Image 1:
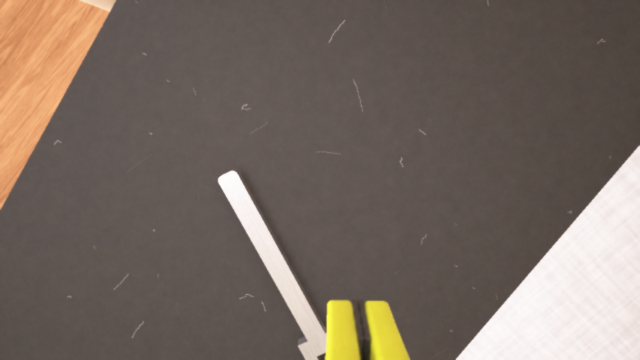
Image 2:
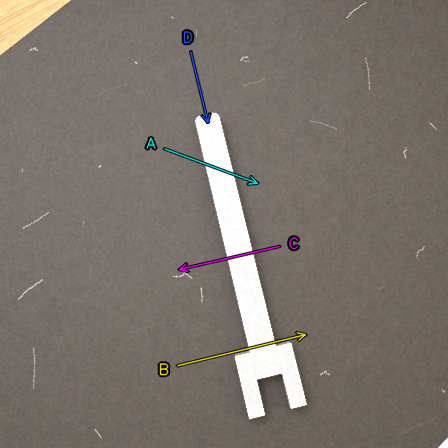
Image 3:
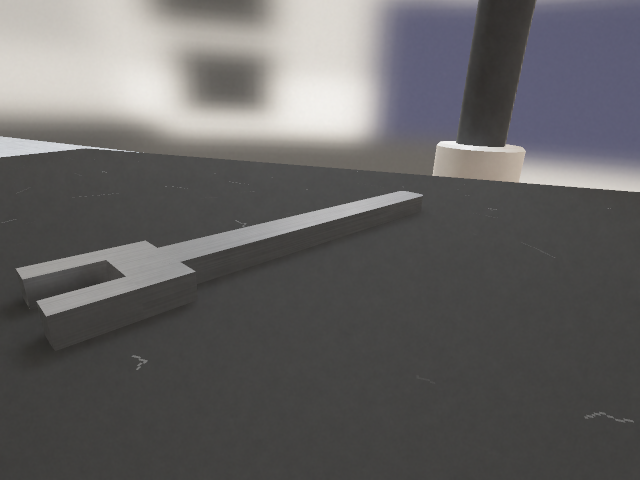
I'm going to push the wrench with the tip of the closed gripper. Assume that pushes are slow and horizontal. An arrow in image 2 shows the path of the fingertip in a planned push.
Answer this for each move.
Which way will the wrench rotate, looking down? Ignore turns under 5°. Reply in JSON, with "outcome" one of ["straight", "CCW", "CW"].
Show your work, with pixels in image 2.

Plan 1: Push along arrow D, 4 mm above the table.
Center of mass: (243, 269)
Path: (190, 51) to (207, 122)
The line of the push goes through the center of mass.
That leaves almost no lever to turn it.
Answer: {"outcome": "straight"}
